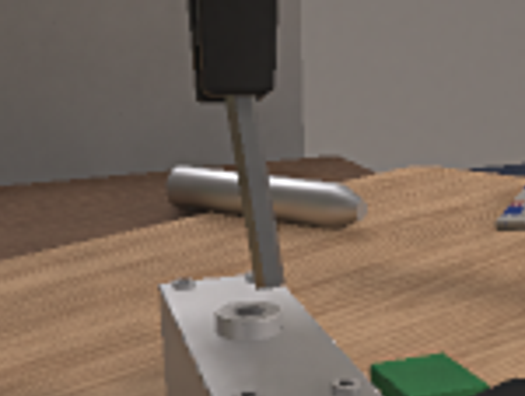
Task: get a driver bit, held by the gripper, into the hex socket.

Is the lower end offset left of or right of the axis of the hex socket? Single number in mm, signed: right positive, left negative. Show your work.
Lower end at [270, 287], hex socket at [248, 310]
Gap along the axis ≈ 4.2 mm
Pushed straight in, it lands at [271, 307]
Its miss has a component of 23.5 px right
Scale that way ≈ 4.96 px/mm
Offset = 23.5 / 4.96 = 4.7 mm
=> 4.7

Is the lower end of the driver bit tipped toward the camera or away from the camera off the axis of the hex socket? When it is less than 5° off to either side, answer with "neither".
Toward

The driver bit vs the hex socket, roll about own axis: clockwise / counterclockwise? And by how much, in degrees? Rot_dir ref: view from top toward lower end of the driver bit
Hard to tell from this view: probably between 27° clockwise and 26° counterclockwise. A closer look or another angle would help.

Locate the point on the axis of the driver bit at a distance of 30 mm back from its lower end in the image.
[246, 138]

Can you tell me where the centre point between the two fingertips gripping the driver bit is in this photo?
[234, 99]

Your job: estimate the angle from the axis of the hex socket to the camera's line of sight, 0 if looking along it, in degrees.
72°

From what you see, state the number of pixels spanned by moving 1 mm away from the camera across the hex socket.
1.6

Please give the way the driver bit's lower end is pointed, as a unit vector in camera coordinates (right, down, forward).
[0.16, 0.98, 0.09]

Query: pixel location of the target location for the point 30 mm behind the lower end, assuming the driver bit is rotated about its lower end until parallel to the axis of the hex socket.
[264, 137]
